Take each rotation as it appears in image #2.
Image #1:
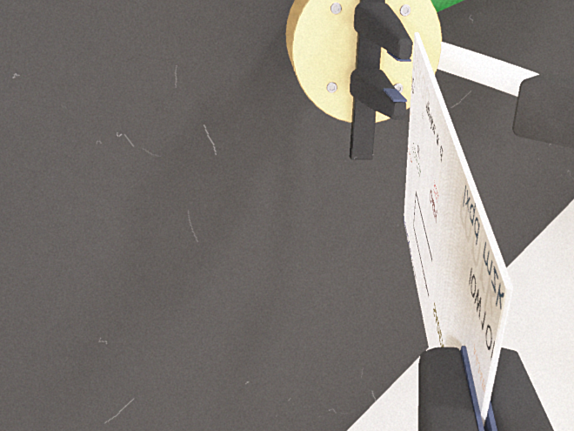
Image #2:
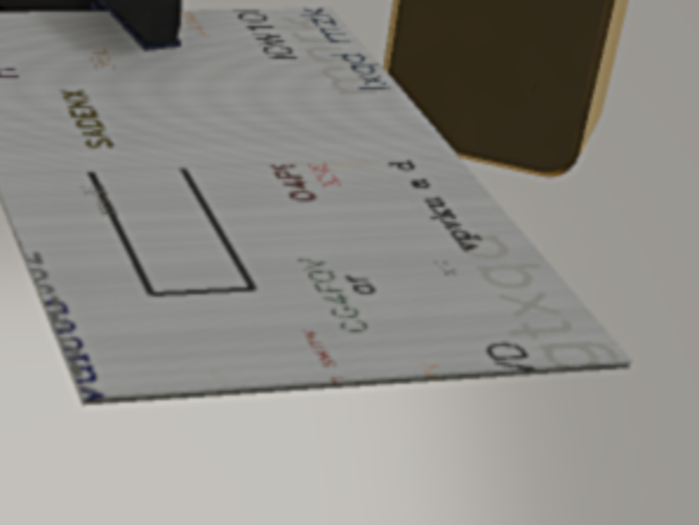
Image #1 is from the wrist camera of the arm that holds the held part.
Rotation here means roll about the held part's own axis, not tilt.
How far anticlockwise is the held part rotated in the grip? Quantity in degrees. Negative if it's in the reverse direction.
-3
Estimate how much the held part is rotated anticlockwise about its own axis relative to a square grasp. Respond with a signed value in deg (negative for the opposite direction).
-3
